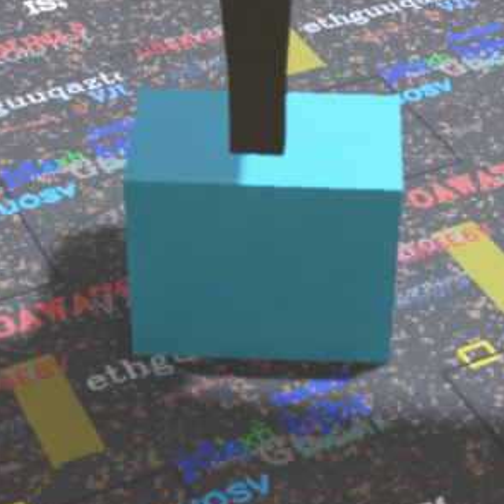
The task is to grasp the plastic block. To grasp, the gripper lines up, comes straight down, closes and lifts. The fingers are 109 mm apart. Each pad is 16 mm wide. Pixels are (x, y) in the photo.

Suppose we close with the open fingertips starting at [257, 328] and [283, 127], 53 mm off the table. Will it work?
Yes.
